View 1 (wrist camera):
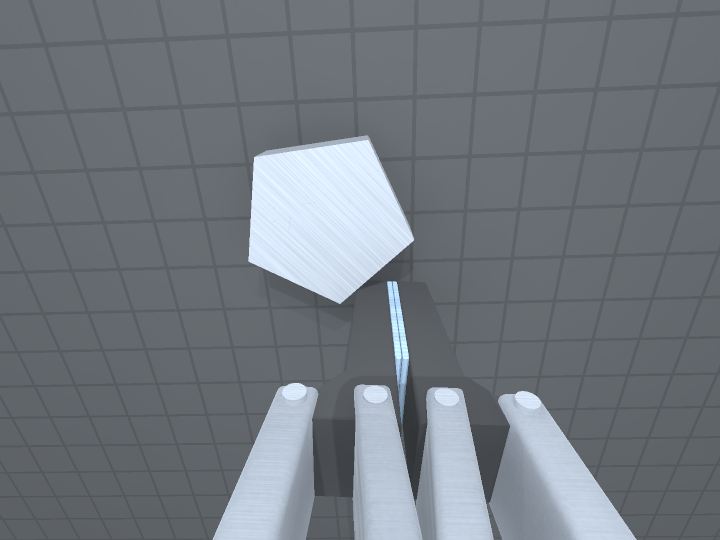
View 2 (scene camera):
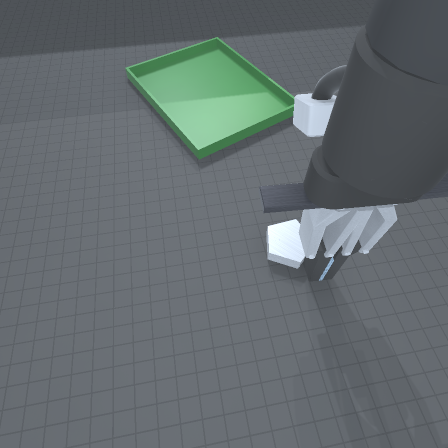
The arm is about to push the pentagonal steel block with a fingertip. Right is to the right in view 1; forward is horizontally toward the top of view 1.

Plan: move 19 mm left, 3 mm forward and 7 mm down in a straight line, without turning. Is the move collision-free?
No.
